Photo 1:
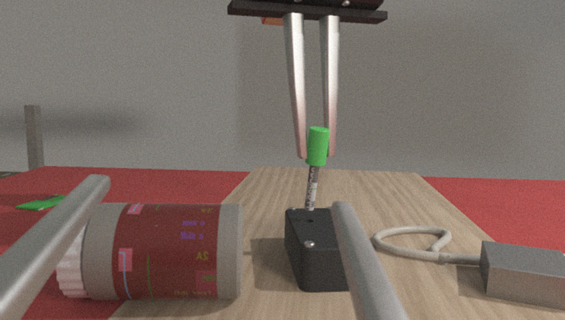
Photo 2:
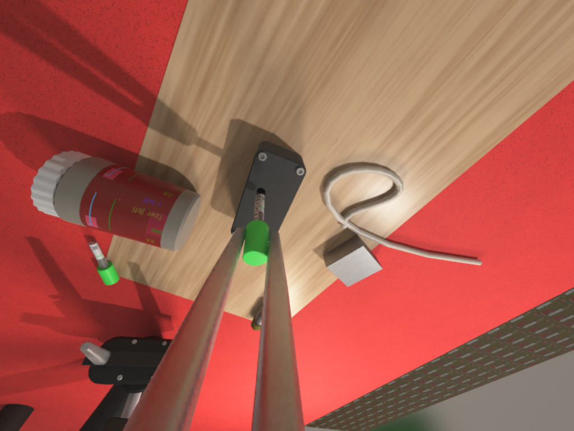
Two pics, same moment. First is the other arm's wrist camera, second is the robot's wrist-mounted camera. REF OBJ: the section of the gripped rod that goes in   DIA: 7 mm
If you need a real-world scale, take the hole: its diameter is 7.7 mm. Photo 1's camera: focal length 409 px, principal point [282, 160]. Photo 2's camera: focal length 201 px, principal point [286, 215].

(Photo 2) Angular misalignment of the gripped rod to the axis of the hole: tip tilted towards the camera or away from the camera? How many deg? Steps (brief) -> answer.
Tip at [260, 197]
50 mm back along its center line: [256, 246]
If it were straight, that would be at [254, 237]
The difference has a component of 9.3 px away from the camera
At about 1.32 px/mm, that's 9.3 / 1.32 = 7.0 mm
Its rear end leans asin(7.0 / 50) = 8° that way, so its tip points towards the camera
So: 8 degrees towards
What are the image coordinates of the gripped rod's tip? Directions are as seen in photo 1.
[308, 208]
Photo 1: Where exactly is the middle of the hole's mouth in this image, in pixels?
[308, 220]
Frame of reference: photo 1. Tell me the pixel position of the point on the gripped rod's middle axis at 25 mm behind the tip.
[313, 176]
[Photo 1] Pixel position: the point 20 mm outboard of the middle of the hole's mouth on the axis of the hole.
[309, 194]
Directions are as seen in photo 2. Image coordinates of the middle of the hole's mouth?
[260, 192]
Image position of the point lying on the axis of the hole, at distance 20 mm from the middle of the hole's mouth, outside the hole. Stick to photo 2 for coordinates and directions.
[259, 204]
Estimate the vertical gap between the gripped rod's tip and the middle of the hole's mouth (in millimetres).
9.1
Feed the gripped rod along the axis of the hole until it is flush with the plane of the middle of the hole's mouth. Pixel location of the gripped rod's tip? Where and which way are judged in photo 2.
[261, 192]
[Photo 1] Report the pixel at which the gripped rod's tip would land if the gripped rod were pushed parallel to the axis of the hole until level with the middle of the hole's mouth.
[308, 220]
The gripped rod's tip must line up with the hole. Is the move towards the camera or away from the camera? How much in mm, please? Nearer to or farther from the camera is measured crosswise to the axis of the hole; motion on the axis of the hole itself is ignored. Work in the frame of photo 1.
0.1 mm towards
